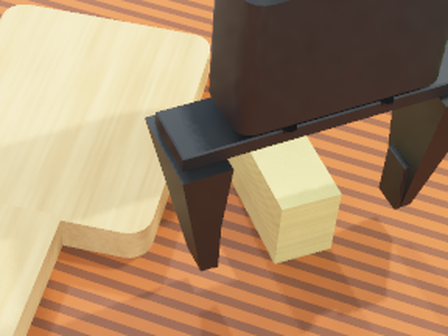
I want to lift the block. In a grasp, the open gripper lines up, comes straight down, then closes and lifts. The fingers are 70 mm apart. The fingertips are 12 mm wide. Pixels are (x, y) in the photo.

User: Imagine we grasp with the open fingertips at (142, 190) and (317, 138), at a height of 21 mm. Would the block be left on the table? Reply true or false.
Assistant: false
